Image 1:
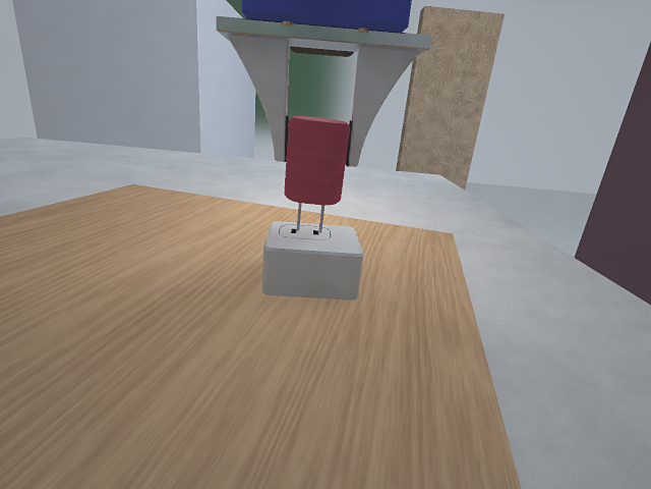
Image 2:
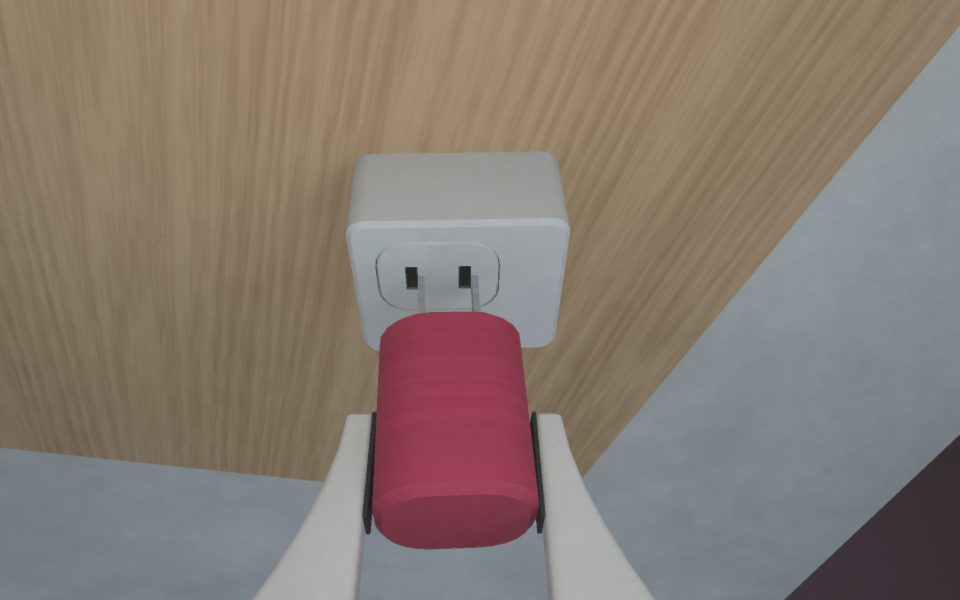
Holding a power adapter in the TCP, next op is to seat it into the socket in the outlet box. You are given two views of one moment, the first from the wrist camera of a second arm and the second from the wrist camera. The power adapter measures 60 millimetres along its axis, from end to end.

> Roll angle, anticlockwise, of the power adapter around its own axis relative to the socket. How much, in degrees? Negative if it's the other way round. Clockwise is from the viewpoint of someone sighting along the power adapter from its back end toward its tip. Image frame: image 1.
-1
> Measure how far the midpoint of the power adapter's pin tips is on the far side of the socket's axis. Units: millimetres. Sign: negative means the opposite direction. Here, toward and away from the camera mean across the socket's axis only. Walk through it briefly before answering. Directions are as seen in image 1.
Image 1: tip at (309, 229), socket at (304, 231)
Image 2: tip at (448, 283), socket at (438, 278)
Let g be the gap along the axis, d the offset away from image 1's camera, and s the offset to the right in image 1
s ≈ 2.3 mm
In image 1 it looks 1.3 mm out along the axis: 0.95 g + 0.33 d = 1.3
In image 2 it looks 1.3 mm out along the axis: 0.72 g - 0.69 d - 0.01 s = 1.3
Solving: g = 1.5 mm, d = -0.4 mm
Answer: -0.4
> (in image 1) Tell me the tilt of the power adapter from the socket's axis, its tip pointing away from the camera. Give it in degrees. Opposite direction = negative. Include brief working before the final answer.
If it were straight, the power adapter would be seen about 71° from end-on
It's seen about 70° from end-on
Its back end leans 71 - 70 = 1° nearer to the camera, so its tip points further from the camera
Answer: 1
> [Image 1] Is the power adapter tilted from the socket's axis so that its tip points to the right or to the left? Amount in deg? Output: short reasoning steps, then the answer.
Tip at (309, 229)
50 mm back along its center line: (318, 139)
If it were straight, that would be at (316, 138)
The difference has a component of 1.9 px to the right
At about 1.93 px/mm, that's 1.9 / 1.93 = 1.0 mm
Its back end leans asin(1.0 / 50) = 1° that way, so its tip points to the left
Answer: 1° left
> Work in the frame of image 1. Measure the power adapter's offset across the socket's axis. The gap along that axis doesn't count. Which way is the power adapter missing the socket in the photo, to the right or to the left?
It's missing it to the right.
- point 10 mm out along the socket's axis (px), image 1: (306, 215)
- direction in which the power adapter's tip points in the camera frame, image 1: [-0.11, 0.92, 0.38]
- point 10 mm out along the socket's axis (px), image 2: (438, 309)
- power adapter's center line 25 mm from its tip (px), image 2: (451, 369)
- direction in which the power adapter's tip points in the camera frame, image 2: [-0.05, -0.77, 0.64]
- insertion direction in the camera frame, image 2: [-0.03, -0.75, 0.67]
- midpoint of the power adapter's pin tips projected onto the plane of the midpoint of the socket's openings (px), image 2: (447, 278)
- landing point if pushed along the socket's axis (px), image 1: (309, 232)
